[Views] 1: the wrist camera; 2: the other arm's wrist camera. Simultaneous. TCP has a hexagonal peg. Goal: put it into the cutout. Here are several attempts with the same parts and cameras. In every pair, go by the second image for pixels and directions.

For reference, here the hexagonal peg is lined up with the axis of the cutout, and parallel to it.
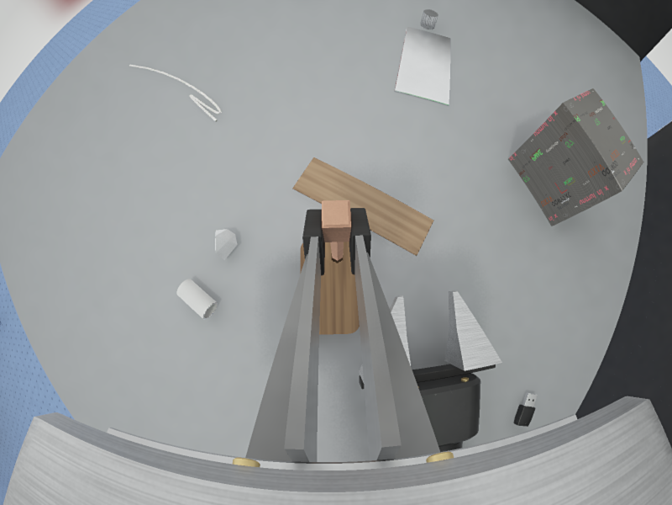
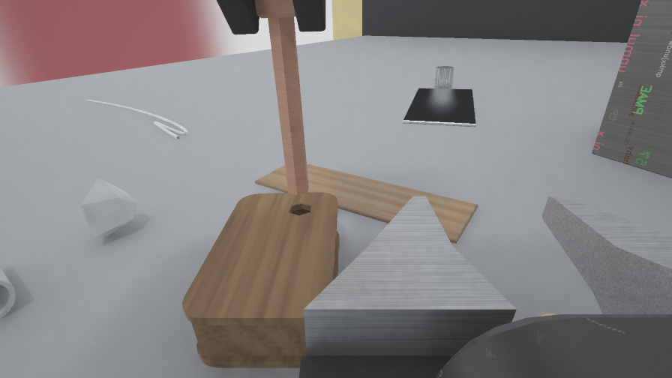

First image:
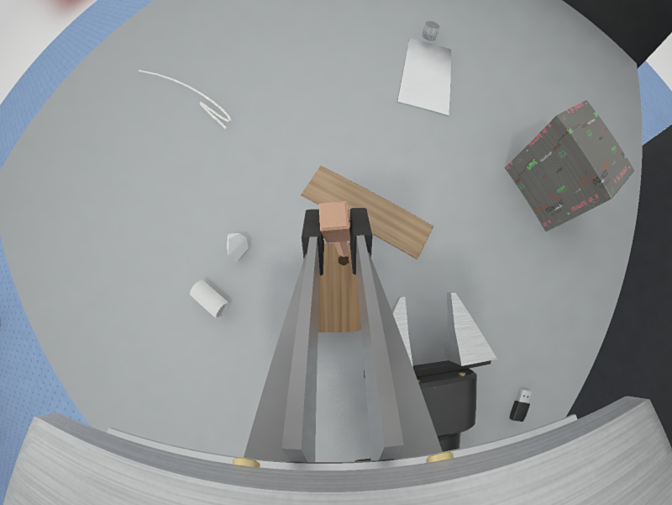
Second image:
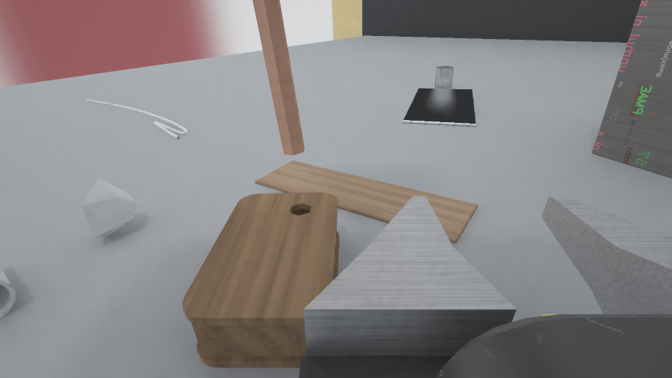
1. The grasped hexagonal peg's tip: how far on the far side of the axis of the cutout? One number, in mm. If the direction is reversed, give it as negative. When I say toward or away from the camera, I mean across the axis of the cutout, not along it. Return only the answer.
1.8

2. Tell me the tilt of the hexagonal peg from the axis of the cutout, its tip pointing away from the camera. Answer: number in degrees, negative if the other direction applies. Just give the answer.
2

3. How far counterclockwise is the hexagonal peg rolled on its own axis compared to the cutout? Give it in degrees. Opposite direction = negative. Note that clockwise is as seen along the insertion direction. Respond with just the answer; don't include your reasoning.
3
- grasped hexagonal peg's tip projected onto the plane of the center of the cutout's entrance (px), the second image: [300, 206]
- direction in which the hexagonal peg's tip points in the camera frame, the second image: [0.11, 0.85, 0.51]
